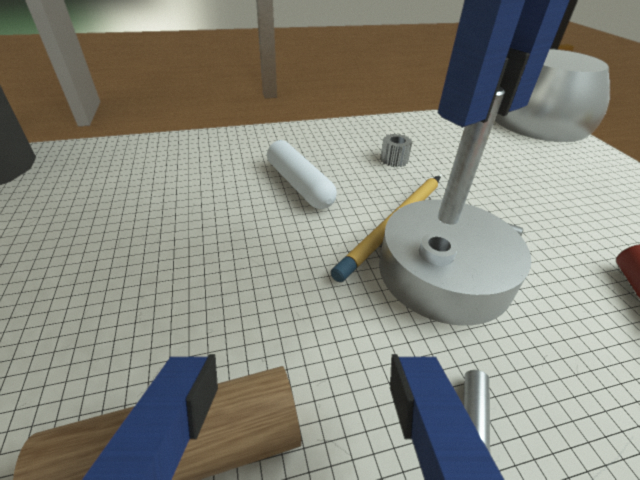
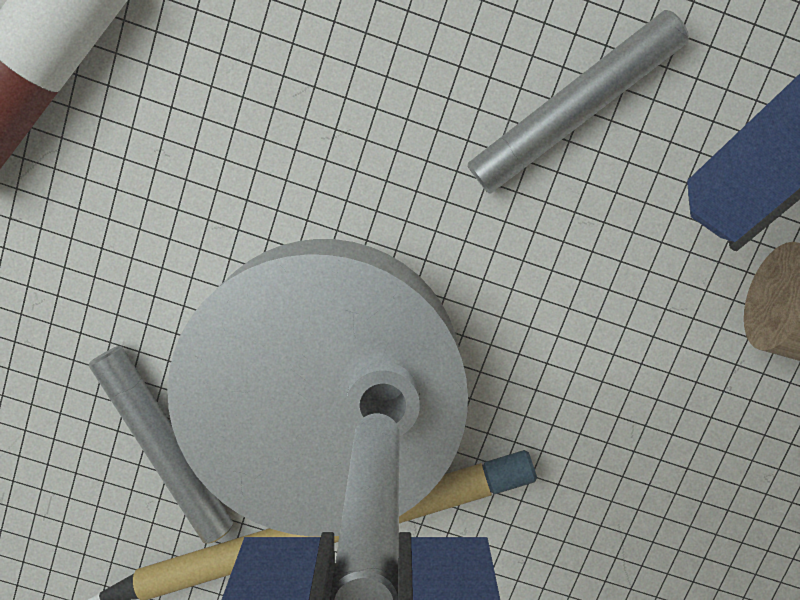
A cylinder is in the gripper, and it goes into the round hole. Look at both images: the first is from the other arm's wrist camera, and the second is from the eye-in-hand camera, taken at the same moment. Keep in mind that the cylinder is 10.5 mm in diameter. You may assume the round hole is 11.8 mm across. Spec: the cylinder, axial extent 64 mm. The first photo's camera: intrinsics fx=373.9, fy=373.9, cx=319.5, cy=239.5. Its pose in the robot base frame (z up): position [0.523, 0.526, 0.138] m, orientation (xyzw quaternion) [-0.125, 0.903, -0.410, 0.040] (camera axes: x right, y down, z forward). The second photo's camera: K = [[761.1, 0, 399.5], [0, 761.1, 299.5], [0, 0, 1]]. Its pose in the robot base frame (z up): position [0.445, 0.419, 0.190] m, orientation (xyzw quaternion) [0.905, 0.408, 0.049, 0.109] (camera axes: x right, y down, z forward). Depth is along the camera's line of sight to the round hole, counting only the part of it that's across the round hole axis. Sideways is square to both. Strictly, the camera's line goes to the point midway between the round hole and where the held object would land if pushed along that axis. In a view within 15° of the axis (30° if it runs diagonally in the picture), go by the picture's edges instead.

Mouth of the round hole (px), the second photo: (382, 405)
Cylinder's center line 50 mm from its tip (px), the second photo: (367, 552)
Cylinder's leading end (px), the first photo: (447, 218)
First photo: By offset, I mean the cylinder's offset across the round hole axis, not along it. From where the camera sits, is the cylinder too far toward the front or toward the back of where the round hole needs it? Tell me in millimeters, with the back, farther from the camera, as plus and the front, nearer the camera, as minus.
+1.1 mm
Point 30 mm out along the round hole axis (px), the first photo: (454, 196)
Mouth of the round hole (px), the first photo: (439, 244)
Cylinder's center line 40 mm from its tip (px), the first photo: (472, 145)
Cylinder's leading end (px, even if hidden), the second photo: (377, 433)
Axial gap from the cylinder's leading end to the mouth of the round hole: 15.9 mm
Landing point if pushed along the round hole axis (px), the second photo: (379, 407)
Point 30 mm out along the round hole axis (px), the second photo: (379, 457)
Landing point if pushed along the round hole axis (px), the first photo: (440, 242)
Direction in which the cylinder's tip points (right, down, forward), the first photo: [-0.03, 0.75, 0.66]
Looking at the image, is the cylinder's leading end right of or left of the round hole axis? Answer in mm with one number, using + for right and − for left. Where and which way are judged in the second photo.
-0.9
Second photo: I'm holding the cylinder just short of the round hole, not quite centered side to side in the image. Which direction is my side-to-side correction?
Rightward.
